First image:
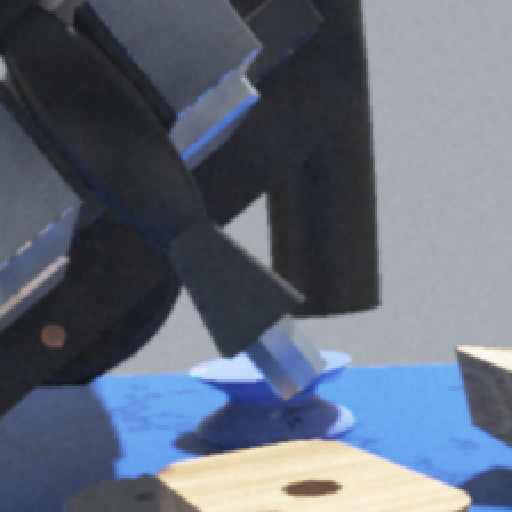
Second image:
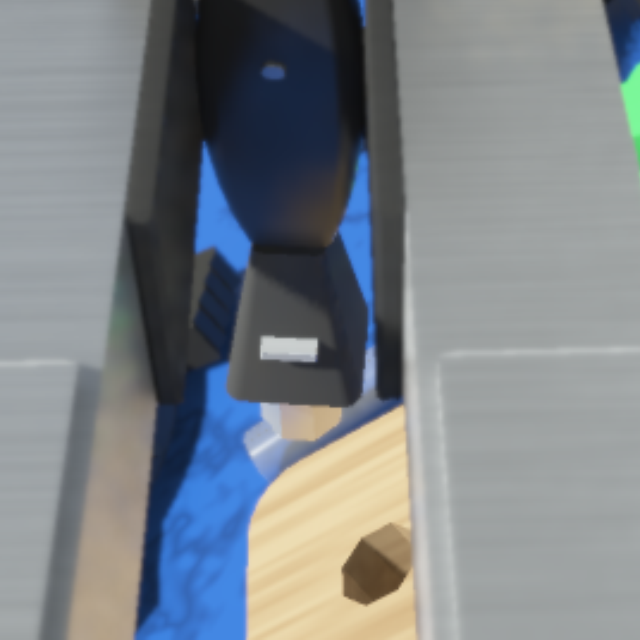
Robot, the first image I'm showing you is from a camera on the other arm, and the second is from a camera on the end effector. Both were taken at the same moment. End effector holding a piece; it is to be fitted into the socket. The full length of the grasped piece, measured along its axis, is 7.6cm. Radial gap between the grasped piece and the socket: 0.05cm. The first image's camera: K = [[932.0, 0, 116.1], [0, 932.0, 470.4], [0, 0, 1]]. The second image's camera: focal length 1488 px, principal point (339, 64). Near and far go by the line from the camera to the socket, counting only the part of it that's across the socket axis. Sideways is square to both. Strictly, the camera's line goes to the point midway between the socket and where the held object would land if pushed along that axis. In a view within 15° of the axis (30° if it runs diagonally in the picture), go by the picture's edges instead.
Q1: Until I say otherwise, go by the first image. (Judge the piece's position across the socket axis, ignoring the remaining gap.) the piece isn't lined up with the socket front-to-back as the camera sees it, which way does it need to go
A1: back, away from the camera
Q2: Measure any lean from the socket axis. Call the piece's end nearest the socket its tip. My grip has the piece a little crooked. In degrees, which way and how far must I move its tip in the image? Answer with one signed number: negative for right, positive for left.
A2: 34°
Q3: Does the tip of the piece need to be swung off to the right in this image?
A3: No.
